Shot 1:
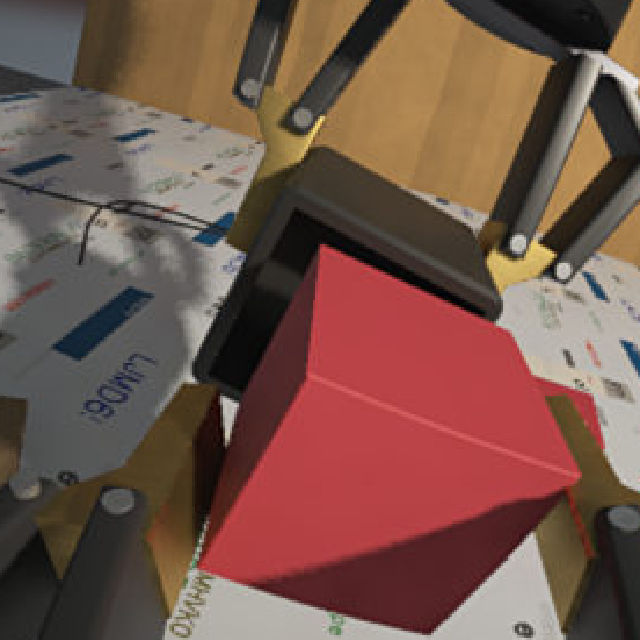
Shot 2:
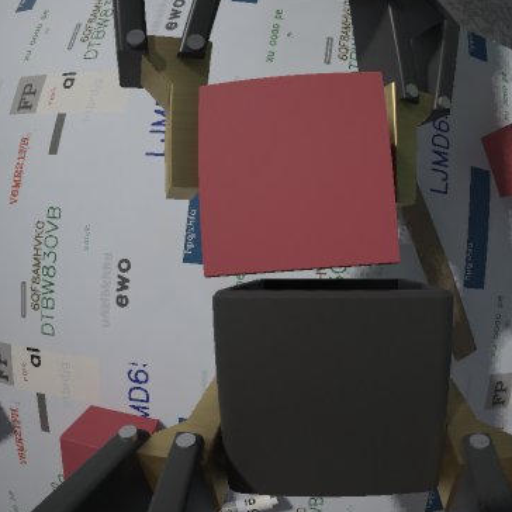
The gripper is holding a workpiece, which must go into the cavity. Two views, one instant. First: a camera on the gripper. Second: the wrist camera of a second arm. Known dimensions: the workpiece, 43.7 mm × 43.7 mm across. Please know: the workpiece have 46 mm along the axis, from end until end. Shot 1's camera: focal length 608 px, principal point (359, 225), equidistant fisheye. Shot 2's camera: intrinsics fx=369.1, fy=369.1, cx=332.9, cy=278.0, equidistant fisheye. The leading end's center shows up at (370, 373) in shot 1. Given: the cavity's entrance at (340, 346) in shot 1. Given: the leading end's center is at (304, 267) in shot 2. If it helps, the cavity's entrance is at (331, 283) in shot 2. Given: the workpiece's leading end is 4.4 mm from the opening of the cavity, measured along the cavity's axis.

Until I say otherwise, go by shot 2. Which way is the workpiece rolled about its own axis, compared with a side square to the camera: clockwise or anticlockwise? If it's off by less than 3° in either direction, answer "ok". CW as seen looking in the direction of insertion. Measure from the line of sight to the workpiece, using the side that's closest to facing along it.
ok
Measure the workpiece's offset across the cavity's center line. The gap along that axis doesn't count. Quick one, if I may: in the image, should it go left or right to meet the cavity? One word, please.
right
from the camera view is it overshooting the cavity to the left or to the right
to the left
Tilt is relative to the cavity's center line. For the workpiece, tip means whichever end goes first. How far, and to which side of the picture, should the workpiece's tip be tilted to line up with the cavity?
4° to the left
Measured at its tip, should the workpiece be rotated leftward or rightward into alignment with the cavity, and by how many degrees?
Leftward, 4°
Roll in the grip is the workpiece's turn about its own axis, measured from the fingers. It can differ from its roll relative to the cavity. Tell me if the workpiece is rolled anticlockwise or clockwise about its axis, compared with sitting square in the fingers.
clockwise
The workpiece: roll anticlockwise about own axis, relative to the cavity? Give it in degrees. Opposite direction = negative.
2
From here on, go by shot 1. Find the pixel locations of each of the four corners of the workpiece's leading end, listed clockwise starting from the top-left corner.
(321, 243), (510, 330), (409, 476), (236, 409)
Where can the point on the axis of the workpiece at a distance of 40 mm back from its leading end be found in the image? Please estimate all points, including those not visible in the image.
(378, 508)
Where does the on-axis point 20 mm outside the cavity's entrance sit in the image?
(332, 397)
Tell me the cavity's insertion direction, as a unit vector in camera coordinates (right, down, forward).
[0.05, -0.29, 0.95]
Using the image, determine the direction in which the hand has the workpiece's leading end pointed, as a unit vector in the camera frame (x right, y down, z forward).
[-0.02, -0.32, 0.95]
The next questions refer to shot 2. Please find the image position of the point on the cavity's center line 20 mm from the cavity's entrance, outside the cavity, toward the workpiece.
(331, 210)
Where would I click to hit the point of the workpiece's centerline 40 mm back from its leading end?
(295, 128)
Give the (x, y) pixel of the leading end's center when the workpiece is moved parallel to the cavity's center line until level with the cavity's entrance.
(304, 283)
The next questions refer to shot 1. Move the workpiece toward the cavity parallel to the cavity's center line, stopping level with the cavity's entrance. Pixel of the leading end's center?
(370, 363)
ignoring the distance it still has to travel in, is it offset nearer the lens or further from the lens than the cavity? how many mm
further from the lens, 3.4 mm
